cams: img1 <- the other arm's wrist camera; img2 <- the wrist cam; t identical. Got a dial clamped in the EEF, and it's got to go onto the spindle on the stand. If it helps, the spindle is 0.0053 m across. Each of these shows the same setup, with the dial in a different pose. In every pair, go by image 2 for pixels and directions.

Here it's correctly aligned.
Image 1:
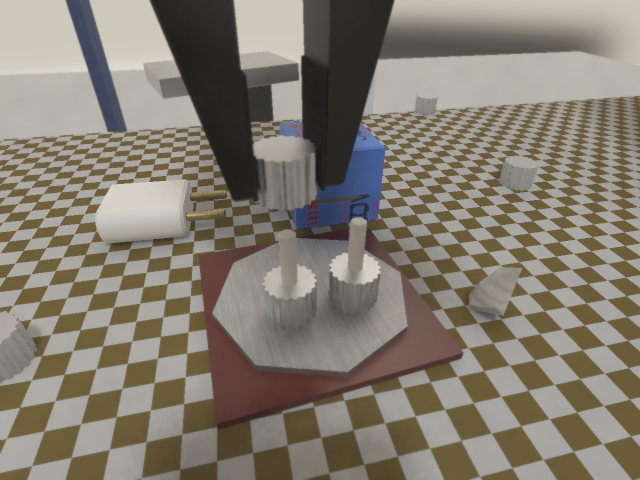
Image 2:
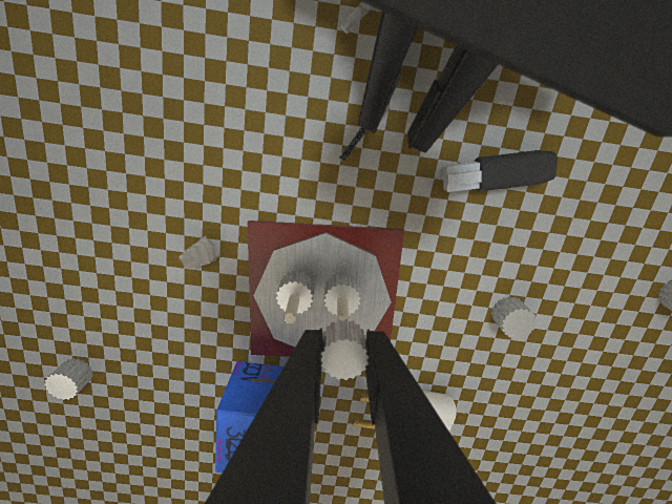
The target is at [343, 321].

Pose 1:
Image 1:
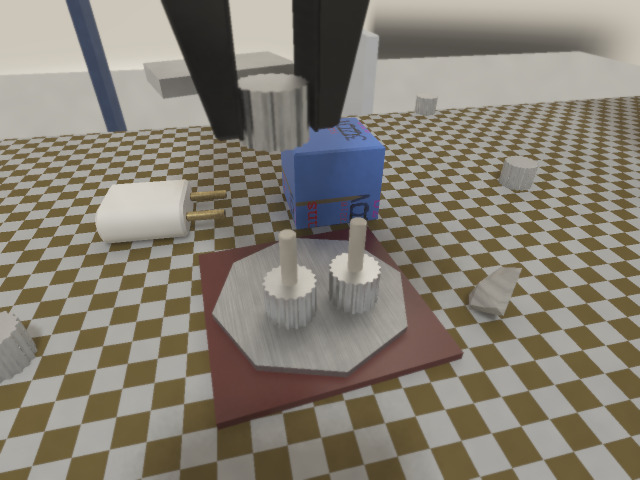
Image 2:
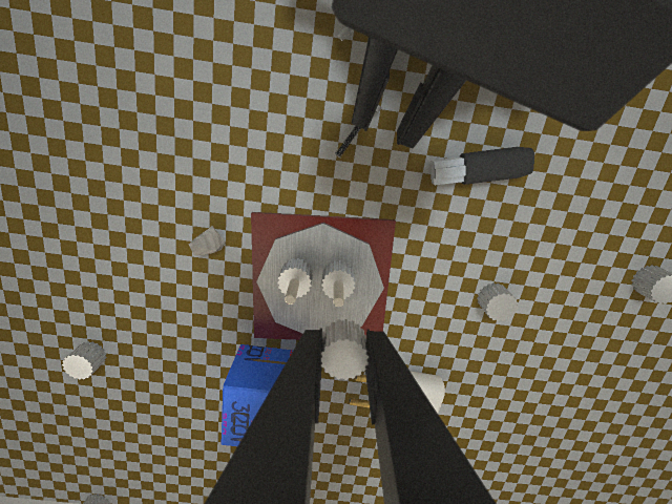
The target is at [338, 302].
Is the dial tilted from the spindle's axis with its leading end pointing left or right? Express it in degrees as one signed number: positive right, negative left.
0.0
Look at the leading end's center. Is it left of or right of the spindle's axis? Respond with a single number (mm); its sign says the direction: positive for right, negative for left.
2
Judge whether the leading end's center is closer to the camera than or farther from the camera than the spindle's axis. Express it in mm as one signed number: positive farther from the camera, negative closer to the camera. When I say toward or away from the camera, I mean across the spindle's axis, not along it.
1

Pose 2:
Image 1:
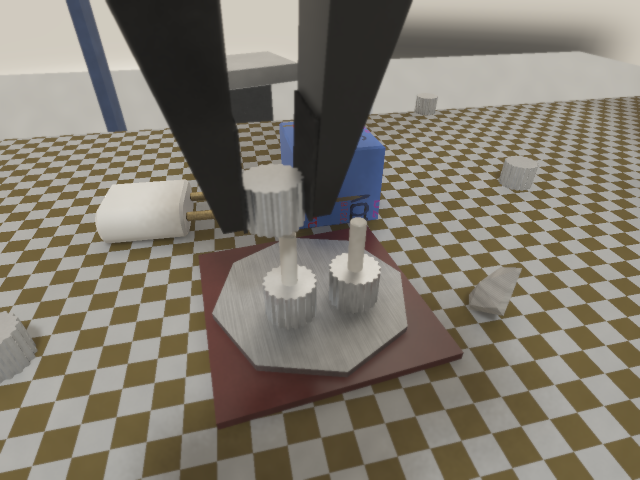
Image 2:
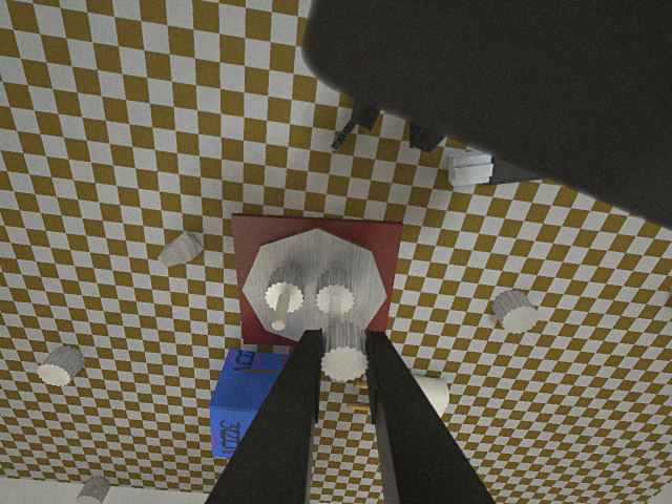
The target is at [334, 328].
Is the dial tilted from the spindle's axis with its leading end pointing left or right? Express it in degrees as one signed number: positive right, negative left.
-0.3
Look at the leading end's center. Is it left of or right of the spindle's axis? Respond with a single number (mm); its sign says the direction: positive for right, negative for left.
4
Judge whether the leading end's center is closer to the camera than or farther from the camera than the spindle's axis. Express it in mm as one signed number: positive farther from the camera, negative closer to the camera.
0

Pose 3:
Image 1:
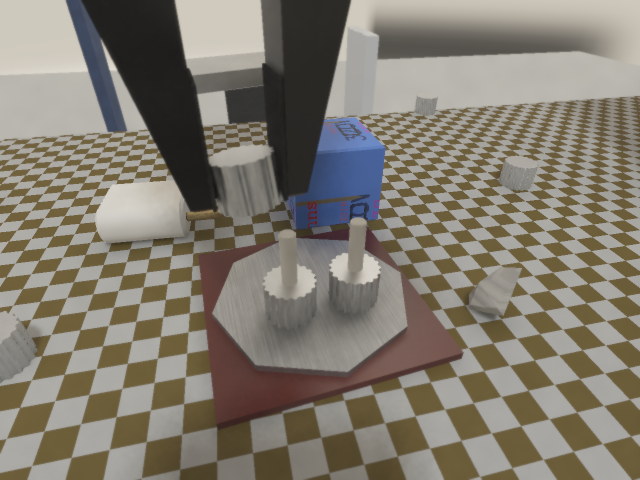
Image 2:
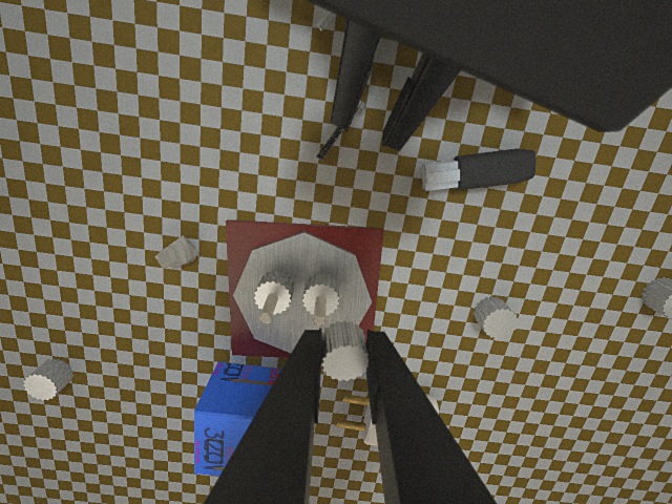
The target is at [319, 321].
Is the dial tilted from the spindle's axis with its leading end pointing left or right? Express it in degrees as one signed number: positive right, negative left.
-4.9
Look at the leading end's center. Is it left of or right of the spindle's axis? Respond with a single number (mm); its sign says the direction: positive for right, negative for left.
10
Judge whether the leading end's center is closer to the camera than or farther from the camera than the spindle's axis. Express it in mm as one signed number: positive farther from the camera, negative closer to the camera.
0
